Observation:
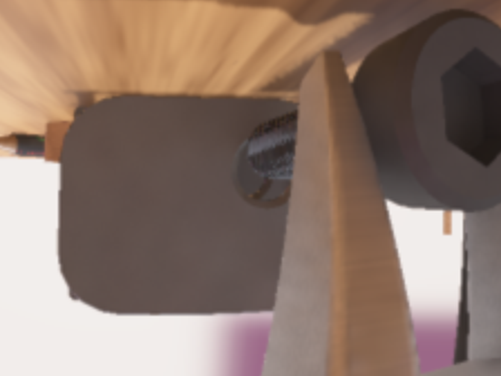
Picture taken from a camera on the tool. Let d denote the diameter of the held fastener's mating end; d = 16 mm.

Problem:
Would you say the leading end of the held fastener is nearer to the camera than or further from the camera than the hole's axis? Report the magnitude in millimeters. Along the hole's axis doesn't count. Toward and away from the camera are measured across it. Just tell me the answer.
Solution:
Further, 0.5 mm
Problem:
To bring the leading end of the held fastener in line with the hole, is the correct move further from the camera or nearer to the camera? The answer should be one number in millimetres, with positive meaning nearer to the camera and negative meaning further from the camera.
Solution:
0.5
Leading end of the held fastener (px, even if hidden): (273, 150)
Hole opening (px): (268, 170)
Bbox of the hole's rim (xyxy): [238, 140, 296, 201]
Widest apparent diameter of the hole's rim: 62 px
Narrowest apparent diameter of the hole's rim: 58 px
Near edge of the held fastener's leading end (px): (248, 152)
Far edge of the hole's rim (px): (296, 167)
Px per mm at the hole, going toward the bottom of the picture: 3.6
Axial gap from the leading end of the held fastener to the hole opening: 5.2 mm
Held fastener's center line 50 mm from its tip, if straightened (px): (358, 133)
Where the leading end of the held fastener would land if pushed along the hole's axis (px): (267, 151)
